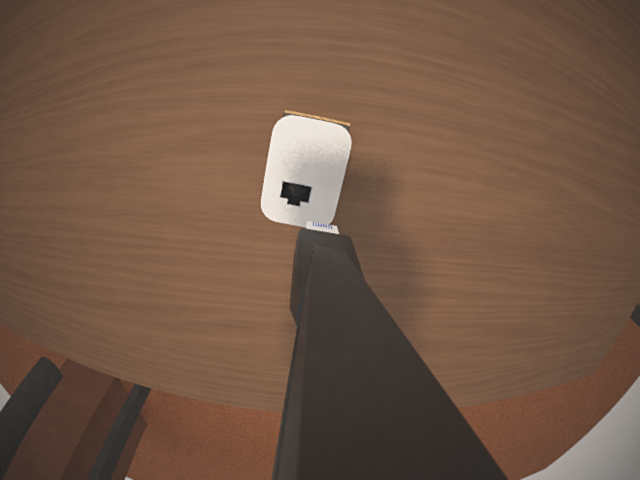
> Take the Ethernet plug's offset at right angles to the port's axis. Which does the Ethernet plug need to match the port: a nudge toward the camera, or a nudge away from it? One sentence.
It needs a nudge toward the camera.

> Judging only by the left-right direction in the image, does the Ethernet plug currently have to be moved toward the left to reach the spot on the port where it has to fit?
Yes

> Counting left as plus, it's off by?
-11.8 mm

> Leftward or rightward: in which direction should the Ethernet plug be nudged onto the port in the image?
Leftward
